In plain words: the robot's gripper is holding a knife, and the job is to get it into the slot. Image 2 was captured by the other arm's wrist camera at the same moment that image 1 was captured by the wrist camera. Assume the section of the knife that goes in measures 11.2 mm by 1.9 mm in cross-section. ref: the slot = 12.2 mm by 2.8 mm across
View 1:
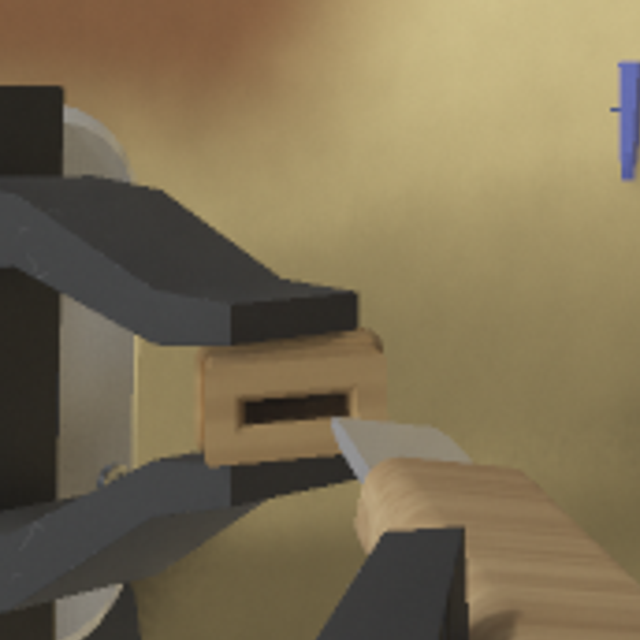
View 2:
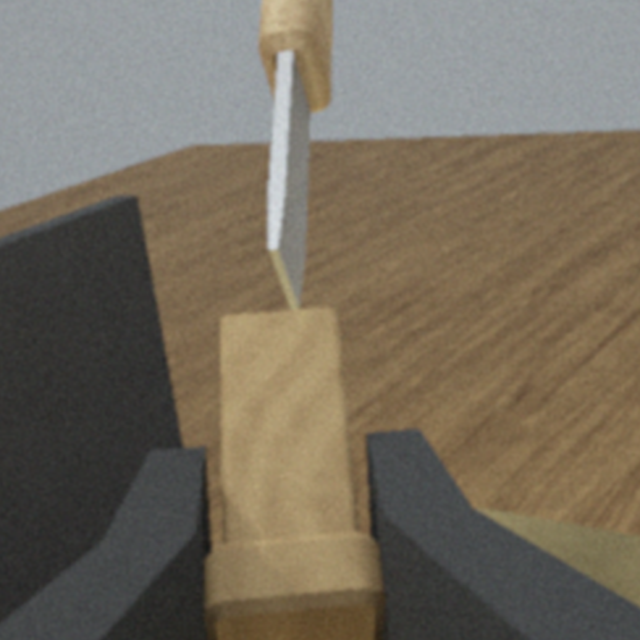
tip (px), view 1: (383, 426)
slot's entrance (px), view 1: (298, 409)
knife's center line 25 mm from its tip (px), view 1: (423, 479)
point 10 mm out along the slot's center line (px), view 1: (301, 418)
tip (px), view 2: (284, 280)
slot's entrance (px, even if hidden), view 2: (282, 371)
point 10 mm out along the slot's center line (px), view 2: (277, 289)
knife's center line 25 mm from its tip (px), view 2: (292, 131)
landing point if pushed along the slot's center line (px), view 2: (292, 414)
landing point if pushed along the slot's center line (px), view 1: (370, 410)
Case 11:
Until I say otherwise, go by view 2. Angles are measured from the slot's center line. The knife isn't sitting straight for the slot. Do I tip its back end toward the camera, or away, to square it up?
Toward
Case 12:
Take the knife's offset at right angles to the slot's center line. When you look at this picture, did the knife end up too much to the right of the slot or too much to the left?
right
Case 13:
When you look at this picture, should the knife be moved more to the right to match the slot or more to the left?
left
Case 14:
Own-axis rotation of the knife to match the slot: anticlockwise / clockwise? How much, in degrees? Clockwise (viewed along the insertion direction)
anticlockwise, 12°
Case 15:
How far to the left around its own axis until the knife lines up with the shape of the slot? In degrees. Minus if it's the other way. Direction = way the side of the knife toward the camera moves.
-12
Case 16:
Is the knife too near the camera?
No
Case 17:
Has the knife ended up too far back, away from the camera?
Yes
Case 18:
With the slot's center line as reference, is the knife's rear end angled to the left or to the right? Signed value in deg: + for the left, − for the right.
-5
